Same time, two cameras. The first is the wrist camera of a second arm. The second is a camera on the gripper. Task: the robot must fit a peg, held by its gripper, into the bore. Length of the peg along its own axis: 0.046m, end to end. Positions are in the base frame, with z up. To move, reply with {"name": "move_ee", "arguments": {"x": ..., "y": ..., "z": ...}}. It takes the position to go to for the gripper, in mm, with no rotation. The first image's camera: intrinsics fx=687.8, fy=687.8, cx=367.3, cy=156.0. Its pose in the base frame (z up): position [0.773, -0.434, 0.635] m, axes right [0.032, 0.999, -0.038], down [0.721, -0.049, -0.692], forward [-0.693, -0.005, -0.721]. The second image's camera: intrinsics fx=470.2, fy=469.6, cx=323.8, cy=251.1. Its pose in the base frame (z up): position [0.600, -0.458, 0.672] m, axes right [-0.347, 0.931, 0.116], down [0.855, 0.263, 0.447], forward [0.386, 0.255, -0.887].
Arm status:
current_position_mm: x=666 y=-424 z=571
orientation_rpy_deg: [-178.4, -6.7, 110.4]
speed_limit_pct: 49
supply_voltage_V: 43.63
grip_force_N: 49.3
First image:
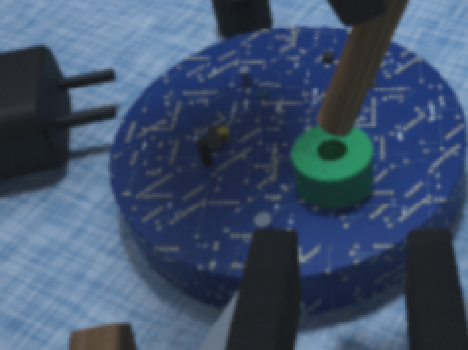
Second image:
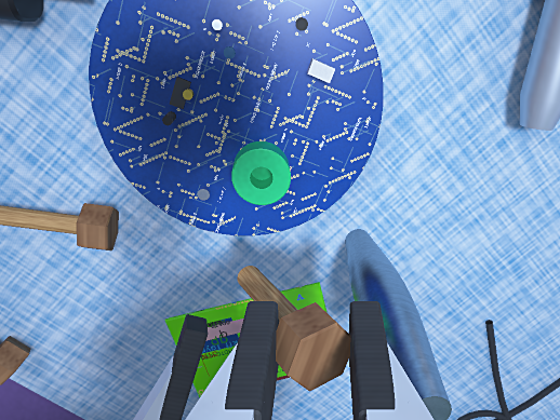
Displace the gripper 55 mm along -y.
{"name": "move_ee", "arguments": {"x": 666, "y": -479, "z": 571}}
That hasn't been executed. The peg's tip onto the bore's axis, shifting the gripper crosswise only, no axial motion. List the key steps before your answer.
Now at x=666 y=-424 z=571
Move by x=-23 y=-3 z=0
x: 666 - 23 = 643
y: -424 - 3 = -427
z: 571 + 0 = 571
Answer: {"name": "move_ee", "arguments": {"x": 643, "y": -427, "z": 571}}
